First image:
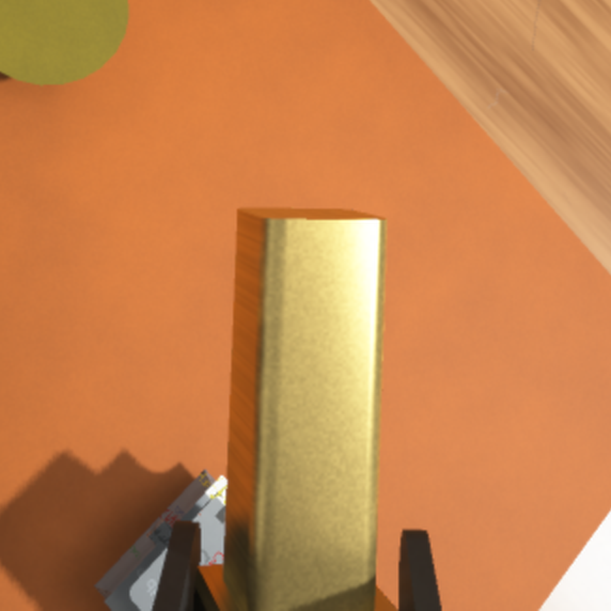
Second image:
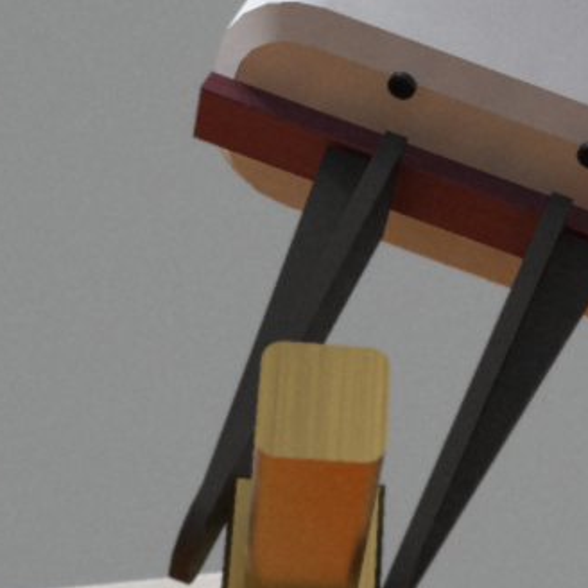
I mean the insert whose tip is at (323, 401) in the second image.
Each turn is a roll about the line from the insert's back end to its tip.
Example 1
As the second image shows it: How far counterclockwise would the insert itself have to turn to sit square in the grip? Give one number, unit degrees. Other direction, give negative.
-18.4
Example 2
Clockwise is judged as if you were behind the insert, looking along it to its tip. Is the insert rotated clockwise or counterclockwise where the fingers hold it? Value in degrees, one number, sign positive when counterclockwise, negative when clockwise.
-18.4
